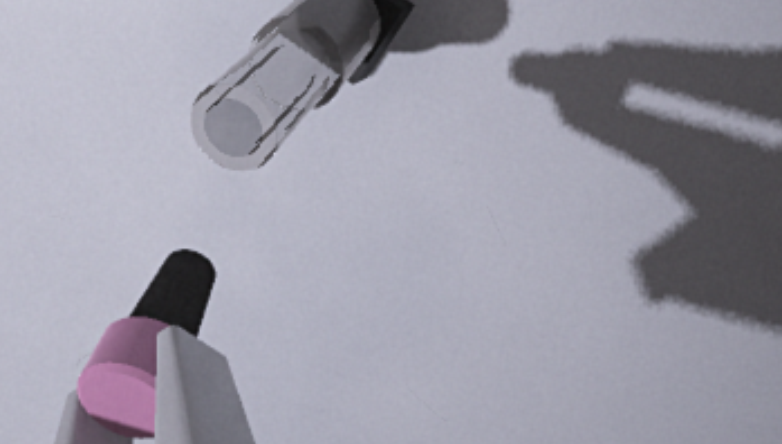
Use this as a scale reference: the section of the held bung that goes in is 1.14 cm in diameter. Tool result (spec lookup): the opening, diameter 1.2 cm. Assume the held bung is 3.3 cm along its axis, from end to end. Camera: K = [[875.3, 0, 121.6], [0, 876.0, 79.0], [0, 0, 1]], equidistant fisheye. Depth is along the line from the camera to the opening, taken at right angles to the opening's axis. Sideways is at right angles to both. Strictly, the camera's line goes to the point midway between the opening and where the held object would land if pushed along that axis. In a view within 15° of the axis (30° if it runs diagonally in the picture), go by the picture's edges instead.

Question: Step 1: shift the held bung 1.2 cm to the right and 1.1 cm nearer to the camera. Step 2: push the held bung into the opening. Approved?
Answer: No. That move goes the wrong way. Tilt the held bung's rear end 10.1° to the left, pivoting on its tip. Shift the held bung 1.2 cm to the left and 1.1 cm nearer to the camera. Then guide it straight in.

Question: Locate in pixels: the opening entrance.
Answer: (232, 128)

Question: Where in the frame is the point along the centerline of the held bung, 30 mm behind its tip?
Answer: (132, 392)

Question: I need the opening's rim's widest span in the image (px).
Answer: 63 px

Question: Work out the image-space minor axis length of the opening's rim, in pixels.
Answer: 53 px

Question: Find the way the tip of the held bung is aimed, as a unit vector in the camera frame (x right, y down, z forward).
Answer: [0.34, -0.44, 0.83]

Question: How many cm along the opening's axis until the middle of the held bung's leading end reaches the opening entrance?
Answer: 2.6 cm

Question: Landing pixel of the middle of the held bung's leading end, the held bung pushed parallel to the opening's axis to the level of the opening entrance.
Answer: (246, 202)
